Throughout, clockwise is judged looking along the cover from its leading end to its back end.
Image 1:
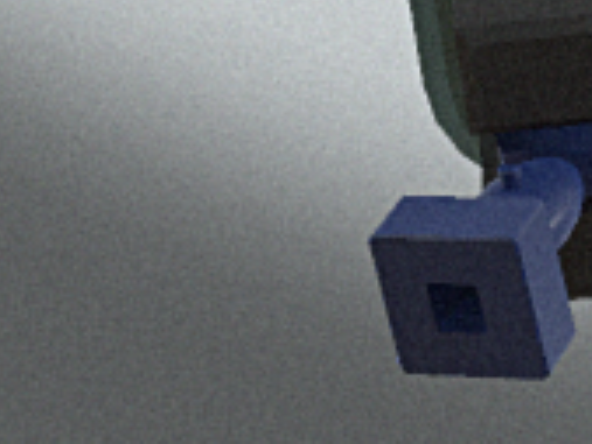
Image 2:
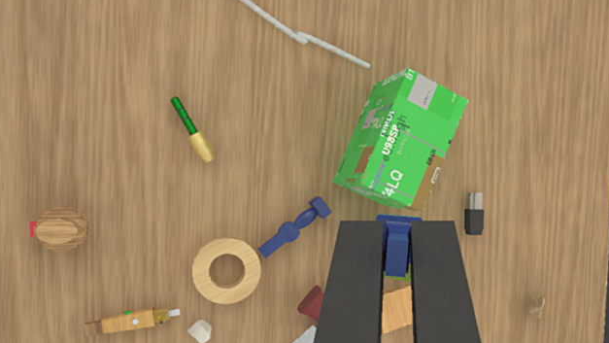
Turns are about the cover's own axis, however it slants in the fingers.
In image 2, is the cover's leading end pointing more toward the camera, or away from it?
Away
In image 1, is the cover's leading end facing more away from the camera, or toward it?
Toward
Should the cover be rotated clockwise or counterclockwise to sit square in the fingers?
Clockwise
